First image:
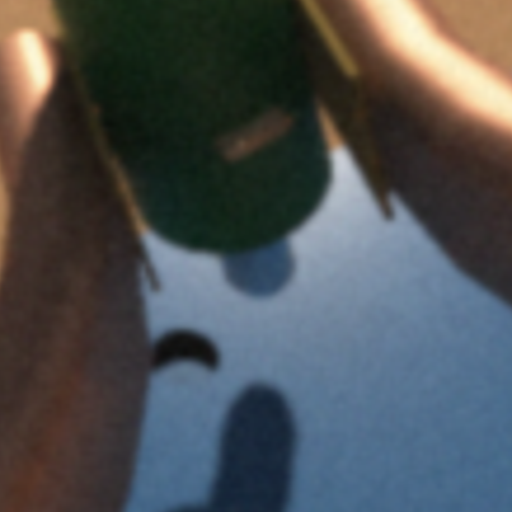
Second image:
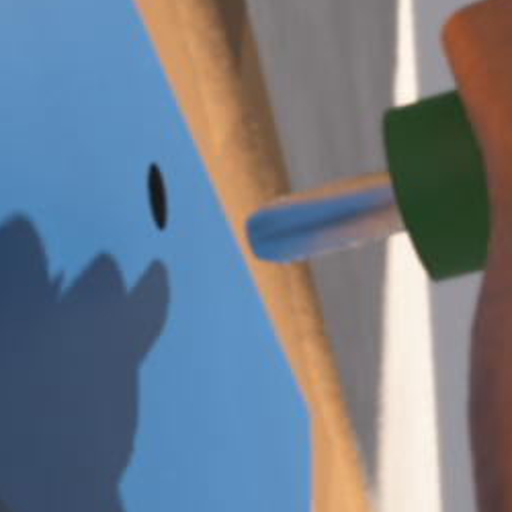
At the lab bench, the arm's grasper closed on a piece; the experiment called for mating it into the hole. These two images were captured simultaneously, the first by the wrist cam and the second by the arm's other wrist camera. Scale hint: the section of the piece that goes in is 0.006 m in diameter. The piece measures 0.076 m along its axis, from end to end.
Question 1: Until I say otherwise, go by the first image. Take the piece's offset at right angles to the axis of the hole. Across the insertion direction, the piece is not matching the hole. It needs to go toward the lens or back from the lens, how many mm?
Toward the lens, 3.6 mm.
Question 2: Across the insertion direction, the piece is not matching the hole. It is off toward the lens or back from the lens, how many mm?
Back from the lens, 3.6 mm.
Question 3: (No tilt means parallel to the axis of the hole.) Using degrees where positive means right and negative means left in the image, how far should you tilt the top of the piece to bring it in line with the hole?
10.0°
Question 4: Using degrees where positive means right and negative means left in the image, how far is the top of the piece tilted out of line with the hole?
-10.0°
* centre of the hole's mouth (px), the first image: (184, 356)
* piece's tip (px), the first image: (263, 280)
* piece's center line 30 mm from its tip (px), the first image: (189, 57)
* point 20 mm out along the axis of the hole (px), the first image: (175, 220)
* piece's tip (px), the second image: (253, 238)
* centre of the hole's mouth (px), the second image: (157, 196)
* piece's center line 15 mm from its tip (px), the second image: (412, 195)
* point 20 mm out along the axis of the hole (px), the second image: (384, 167)
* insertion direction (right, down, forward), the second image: [-0.94, 0.12, 0.33]
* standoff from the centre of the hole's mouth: 6.9 mm
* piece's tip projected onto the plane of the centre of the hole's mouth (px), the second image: (180, 247)
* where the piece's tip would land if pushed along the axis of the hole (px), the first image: (263, 325)
